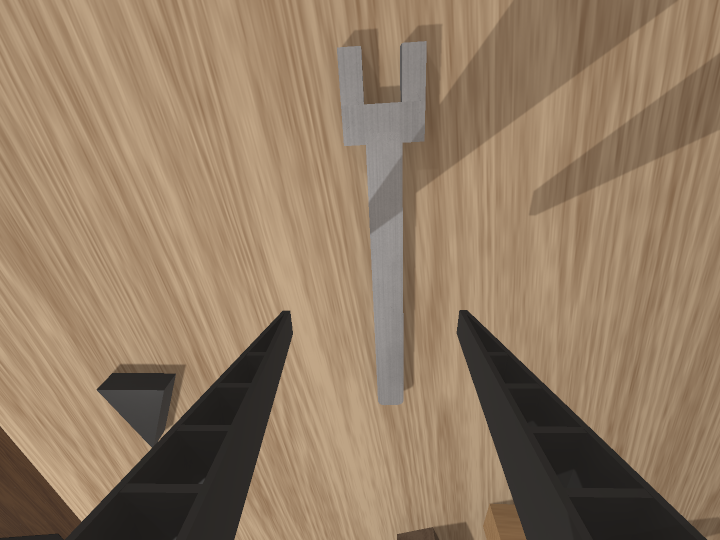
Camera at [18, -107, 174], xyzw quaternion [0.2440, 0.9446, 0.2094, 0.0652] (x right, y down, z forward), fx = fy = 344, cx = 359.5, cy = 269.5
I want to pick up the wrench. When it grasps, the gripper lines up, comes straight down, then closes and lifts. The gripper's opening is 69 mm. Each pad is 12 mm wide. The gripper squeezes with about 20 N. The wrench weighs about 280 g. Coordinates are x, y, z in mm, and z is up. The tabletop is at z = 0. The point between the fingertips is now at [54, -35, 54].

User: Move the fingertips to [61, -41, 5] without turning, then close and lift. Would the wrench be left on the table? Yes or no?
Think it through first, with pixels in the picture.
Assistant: Open fingertips: [293, 268] and [420, 267]
Their height above the table: 5 mm
Way in: clear.
The fingers overlap it by 5 mm from their tips.
Width at the pads: 17 mm
Once gripped, the pads press on it head-on.
Weight: about 280 g
Center of mass: [386, 246], 12 mm horizontally from the middle of where it's gripped
The pads can hold that.
Answer: No

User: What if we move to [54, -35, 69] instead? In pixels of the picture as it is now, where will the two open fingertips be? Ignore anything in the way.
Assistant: [283, 344] and [467, 344]

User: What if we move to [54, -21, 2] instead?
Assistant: [324, 289] and [446, 289]

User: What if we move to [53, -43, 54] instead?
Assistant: [283, 306] and [453, 305]

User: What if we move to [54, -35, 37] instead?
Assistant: [299, 301] and [449, 300]
